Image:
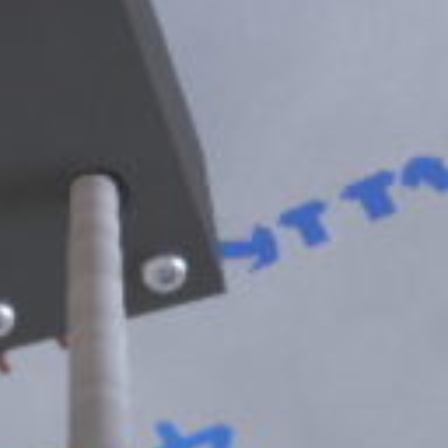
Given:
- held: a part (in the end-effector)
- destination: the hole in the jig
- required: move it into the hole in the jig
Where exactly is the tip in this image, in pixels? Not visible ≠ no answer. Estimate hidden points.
[92, 194]
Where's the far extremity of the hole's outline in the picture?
[98, 217]
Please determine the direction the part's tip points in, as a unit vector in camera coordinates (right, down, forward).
[-0.03, -0.41, 0.91]
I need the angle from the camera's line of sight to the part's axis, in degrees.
35
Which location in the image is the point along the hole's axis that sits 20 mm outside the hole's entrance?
[98, 331]
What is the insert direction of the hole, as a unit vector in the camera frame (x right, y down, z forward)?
[-0.01, -0.41, 0.91]
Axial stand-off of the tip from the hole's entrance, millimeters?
1.6 mm
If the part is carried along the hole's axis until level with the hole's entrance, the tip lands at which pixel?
[93, 184]
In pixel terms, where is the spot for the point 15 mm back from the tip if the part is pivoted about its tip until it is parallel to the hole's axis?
[92, 293]
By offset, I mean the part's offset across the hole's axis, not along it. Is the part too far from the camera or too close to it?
Too close to the camera, by 1.2 mm.
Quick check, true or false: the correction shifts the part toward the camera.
False
